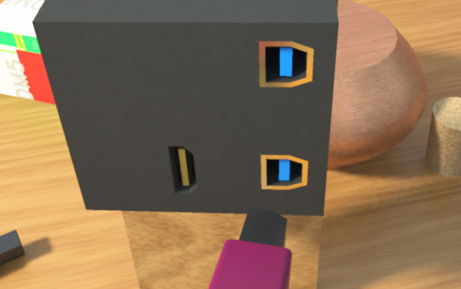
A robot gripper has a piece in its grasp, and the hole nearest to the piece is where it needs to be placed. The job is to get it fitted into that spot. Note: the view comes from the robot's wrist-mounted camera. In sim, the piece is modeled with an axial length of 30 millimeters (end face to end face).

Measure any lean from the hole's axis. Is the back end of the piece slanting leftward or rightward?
It slants leftward.
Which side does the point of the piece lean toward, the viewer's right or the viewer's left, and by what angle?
The viewer's right, 7°
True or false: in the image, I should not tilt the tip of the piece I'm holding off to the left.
False
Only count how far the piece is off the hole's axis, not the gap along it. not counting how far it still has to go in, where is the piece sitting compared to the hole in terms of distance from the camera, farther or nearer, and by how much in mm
nearer, 2.5 mm
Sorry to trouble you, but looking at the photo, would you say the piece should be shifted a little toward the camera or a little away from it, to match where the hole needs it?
away
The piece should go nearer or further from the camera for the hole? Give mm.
Further, 2.5 mm.
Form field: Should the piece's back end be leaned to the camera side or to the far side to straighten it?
The back end should be leaned 18° to the far side.
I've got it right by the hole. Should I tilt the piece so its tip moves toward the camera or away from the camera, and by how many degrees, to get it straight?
Tip toward the camera, 18°
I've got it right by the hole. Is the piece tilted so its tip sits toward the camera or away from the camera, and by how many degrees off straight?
Tip away from the camera, 18°
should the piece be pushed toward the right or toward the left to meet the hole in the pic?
toward the right
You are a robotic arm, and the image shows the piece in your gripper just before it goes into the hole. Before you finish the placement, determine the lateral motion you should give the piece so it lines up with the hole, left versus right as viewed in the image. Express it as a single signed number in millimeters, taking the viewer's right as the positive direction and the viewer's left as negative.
+3.3 mm
